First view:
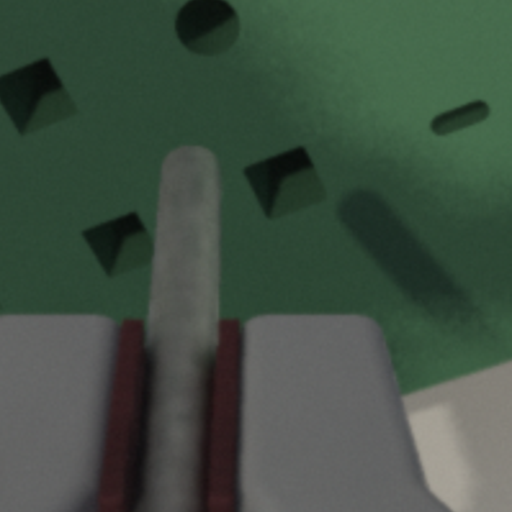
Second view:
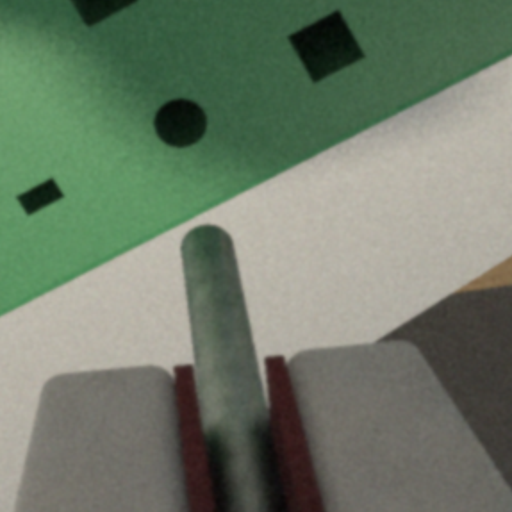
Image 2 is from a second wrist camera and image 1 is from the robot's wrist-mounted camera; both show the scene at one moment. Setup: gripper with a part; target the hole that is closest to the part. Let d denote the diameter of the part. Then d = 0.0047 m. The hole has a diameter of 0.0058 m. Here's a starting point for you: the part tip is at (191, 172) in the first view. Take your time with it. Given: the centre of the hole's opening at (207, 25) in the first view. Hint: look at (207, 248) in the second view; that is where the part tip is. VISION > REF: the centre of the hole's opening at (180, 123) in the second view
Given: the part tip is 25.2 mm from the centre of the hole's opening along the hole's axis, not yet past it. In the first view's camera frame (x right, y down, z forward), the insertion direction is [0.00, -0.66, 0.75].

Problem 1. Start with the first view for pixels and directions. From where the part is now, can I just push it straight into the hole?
Yes. It's lined up and straight, so guide it straight in.
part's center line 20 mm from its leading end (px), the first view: (183, 326)
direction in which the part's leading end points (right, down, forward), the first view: [-0.01, -0.66, 0.75]
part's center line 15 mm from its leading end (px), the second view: (225, 356)
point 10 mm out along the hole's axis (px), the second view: (188, 167)
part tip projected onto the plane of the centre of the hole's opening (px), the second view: (184, 121)
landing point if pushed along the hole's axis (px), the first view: (203, 27)
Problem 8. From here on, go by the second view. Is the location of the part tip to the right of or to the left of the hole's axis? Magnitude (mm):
0 mm
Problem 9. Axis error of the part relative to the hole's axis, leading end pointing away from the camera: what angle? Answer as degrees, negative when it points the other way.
0
